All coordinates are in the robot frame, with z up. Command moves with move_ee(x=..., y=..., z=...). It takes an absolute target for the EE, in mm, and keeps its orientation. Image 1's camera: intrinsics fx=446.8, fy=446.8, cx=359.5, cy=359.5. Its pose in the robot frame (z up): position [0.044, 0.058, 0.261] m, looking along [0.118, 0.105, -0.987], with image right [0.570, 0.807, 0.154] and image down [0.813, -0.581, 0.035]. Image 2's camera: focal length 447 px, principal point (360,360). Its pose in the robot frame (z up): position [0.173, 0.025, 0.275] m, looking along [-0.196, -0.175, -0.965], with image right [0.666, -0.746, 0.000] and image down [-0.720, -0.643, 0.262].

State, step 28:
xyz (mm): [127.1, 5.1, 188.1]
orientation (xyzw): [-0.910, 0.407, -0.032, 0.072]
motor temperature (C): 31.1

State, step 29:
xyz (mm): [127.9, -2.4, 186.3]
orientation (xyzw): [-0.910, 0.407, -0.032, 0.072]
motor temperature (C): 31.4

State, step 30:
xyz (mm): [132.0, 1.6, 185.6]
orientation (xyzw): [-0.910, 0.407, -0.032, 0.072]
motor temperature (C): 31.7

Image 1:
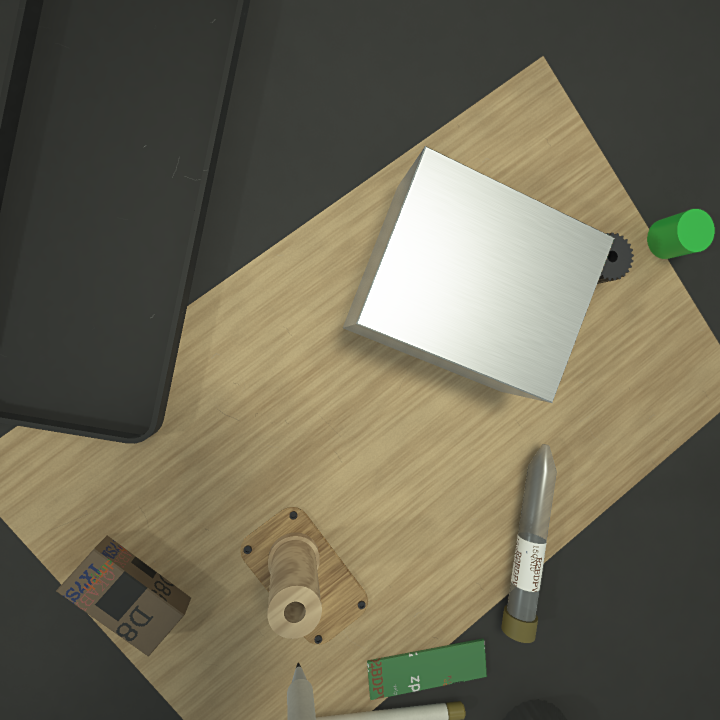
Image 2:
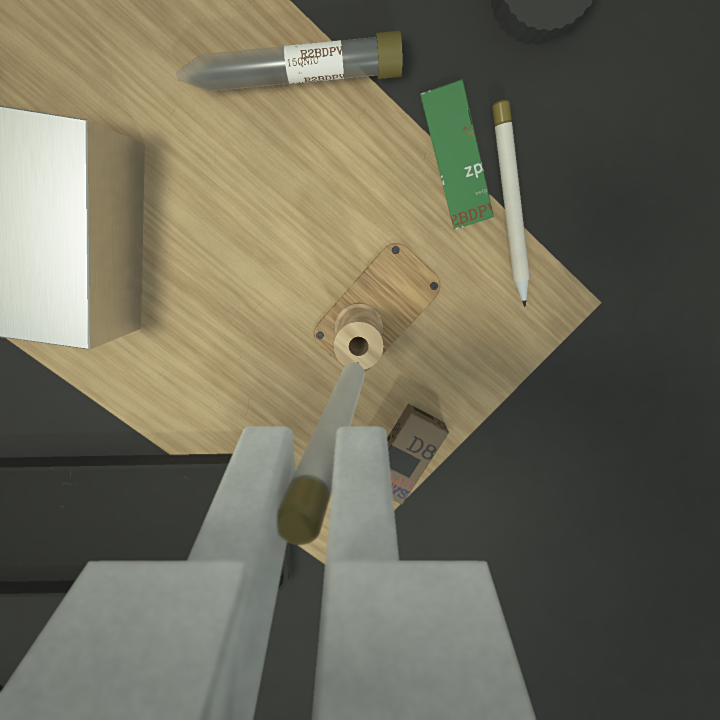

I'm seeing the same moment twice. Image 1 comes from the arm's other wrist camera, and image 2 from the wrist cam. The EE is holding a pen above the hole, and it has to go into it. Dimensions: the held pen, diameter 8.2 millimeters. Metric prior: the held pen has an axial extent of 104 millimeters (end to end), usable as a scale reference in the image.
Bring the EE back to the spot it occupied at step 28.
move_ee(x=127.1, y=5.1, z=188.1)

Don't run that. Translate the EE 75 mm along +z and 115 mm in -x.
move_ee(x=17.0, y=1.6, z=260.6)

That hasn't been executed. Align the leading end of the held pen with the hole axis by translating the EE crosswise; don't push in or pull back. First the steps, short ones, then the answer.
Now at [132.0, 1.6, 185.6]
Move by [-0.5, -0.8, 0.0]
x: 132.0 - 0.5 = 131.5
y: 1.6 - 0.8 = 0.8
z: 185.6 + 0.0 = 185.6
So: move_ee(x=131.5, y=0.8, z=185.6)
